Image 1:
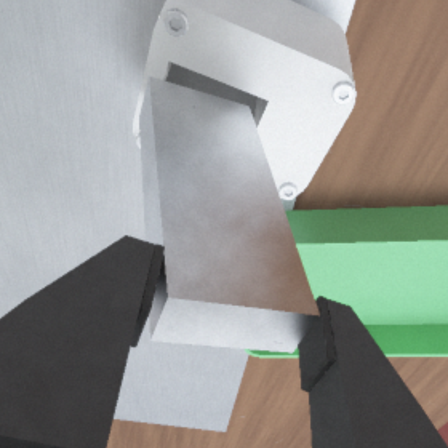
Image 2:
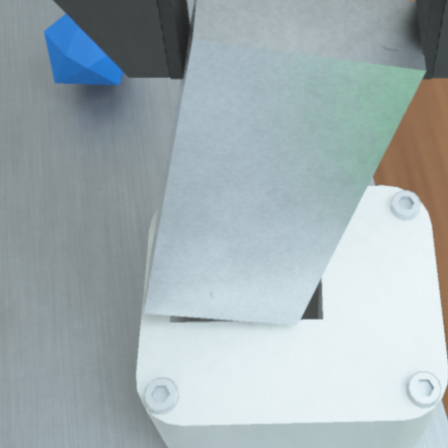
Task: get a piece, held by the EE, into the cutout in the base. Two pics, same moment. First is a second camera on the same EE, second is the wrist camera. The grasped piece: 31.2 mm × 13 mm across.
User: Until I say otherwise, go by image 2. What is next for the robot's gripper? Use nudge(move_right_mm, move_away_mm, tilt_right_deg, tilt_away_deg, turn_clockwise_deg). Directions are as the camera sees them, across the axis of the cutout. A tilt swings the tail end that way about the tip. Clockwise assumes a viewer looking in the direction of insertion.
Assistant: nudge(5.0, 1.3, -13, -3, -1)
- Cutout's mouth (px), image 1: (213, 101)
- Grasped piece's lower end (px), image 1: (194, 111)
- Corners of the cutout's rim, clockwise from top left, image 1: (168, 61), (269, 100), (253, 137), (158, 102)
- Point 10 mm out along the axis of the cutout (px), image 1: (209, 118)
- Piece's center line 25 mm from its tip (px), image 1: (203, 158)
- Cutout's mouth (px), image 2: (247, 288)
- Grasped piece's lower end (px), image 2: (223, 289)
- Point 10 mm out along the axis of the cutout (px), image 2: (244, 271)
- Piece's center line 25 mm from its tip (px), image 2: (242, 230)
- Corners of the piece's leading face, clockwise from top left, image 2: (150, 254), (296, 267), (297, 325), (143, 313)
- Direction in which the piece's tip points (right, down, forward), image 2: [-0.22, 0.64, 0.74]
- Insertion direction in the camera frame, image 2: [-0.01, 0.58, 0.81]
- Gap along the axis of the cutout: 5.6 mm
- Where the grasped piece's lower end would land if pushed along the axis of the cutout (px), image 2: (225, 299)
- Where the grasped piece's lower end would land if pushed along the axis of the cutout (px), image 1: (197, 102)

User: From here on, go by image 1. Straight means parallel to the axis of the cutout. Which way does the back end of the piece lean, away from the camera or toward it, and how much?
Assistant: Toward the camera, 3.7 degrees.

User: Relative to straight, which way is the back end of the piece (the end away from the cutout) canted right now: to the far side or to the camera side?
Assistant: Camera side

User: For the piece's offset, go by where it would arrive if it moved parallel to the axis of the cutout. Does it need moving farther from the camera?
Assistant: No.

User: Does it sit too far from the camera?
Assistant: Yes.
